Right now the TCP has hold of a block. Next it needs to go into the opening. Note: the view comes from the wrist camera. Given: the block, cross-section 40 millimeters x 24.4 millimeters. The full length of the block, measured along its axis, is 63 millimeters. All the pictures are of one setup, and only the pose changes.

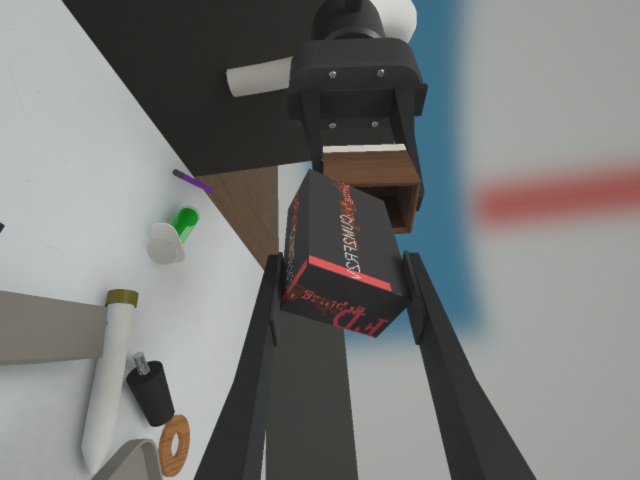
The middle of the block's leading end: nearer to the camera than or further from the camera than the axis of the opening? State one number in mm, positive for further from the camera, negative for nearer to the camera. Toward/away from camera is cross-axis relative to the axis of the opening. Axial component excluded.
-17.1
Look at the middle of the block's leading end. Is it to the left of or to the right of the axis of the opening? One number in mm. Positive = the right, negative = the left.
-17.2
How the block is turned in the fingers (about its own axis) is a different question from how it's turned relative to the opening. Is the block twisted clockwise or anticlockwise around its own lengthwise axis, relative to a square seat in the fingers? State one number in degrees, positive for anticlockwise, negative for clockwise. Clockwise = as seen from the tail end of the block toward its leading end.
-27.4
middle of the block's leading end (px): (335, 204)

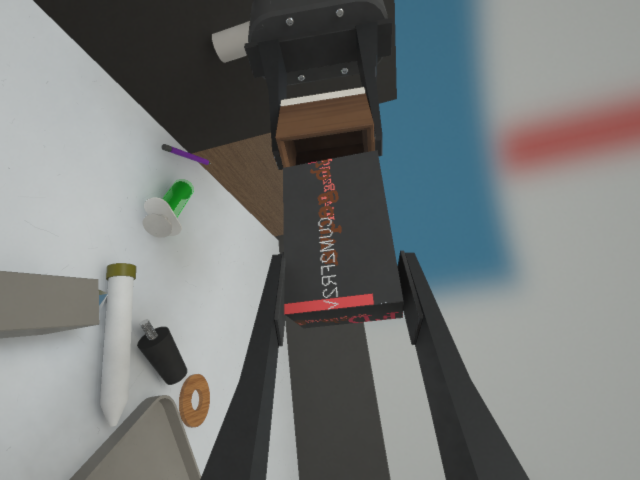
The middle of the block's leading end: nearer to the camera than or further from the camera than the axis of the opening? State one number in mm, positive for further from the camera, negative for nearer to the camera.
-12.6
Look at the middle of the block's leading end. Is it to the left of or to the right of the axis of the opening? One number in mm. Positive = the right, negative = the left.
+2.3
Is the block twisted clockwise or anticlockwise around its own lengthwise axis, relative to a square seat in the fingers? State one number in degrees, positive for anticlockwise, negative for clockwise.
+11.4
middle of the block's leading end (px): (334, 176)

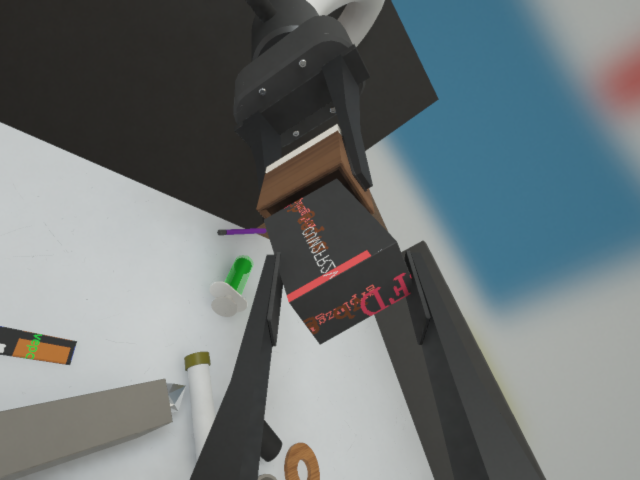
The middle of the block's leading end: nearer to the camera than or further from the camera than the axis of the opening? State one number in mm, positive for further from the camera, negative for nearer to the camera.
-0.6
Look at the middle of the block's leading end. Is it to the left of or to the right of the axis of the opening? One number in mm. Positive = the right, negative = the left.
-2.4
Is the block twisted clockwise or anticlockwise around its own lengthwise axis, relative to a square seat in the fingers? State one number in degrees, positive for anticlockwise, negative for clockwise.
+24.3
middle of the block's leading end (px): (310, 218)
